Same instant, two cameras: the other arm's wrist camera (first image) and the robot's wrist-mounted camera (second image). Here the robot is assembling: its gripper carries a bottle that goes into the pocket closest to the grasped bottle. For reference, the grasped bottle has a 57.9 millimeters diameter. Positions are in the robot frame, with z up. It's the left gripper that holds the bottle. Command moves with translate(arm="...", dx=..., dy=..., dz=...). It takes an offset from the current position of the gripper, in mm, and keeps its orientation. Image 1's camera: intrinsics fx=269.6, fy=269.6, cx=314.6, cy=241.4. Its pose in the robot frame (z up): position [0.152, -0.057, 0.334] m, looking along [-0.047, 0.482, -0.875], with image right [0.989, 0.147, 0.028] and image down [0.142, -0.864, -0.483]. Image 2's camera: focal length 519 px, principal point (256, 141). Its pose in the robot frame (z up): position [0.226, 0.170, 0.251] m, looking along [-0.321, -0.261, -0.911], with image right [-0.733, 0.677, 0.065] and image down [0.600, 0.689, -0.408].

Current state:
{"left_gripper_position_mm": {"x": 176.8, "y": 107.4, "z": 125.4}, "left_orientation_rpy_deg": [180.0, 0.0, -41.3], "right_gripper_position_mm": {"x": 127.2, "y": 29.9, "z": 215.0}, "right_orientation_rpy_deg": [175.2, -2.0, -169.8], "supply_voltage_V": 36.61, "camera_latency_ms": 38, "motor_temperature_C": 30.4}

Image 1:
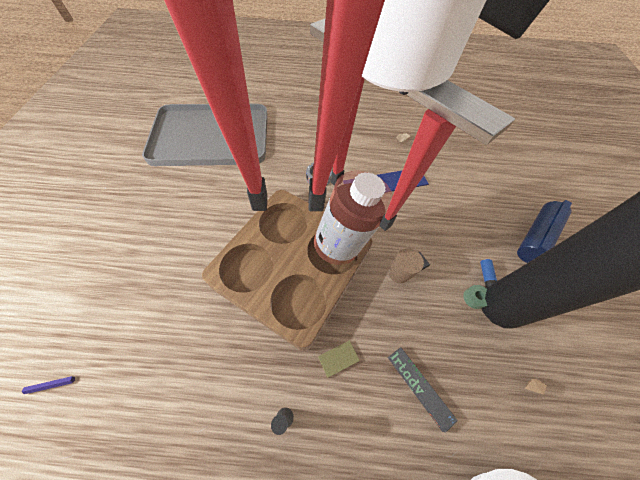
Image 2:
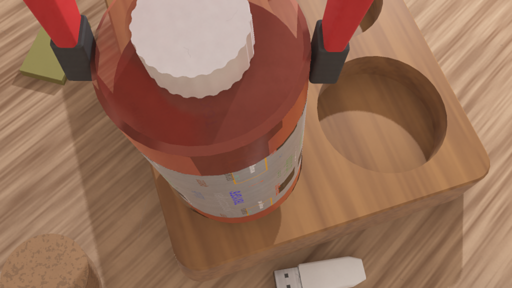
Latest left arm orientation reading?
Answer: [180.0, 0.0, -41.3]
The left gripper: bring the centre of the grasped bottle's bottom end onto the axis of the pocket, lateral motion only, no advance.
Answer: translate(arm="left", dx=-3.0, dy=-5.4, dz=0.0)
